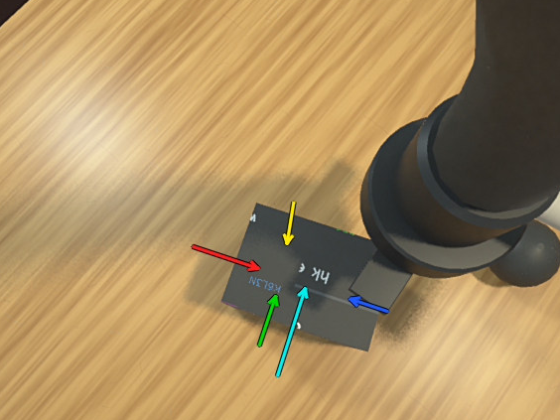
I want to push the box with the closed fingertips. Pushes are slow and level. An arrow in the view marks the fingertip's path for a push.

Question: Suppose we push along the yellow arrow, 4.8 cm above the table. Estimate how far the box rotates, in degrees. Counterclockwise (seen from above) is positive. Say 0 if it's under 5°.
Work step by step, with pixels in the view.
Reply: The push goes from (293, 202) to (287, 243).
In the view, it goes mostly down.
The center of mass is at (307, 280).
The push's line passes left of the center of mass.
Pushing down, left of the center of mass, turns it counterclockwise.
Answer: 13
